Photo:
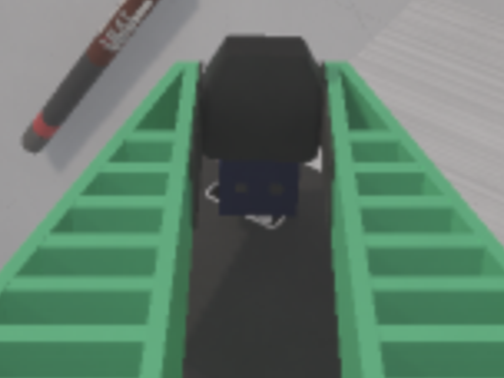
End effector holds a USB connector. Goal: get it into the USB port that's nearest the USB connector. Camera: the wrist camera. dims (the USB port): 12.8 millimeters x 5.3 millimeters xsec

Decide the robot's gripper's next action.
Roll the USB connector 34° clockwise, as seen from its rear end. Shift the USB connector 1 mm left and 4 mm to the far side. Then push it straight in.
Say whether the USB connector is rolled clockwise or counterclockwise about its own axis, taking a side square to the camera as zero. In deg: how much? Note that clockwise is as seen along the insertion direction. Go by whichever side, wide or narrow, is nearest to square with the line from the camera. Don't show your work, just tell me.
2° counterclockwise
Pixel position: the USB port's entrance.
[248, 201]
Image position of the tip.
[257, 206]
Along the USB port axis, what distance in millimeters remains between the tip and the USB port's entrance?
3 mm
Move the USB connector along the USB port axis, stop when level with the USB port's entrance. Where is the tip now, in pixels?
[257, 221]
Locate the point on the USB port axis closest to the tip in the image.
[248, 186]
